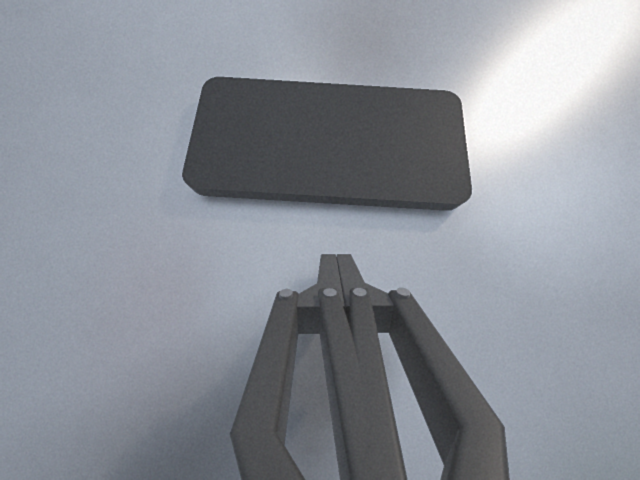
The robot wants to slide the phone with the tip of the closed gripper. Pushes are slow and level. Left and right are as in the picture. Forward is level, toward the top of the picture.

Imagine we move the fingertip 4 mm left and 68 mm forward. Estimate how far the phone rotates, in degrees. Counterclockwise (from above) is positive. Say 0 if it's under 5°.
0

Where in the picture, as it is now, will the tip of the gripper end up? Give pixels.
(326, 147)

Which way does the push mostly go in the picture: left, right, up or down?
up

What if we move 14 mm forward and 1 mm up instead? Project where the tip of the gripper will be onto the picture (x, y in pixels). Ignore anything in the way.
(335, 237)

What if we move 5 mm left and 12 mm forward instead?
(325, 241)

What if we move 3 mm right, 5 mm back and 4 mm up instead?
(342, 273)
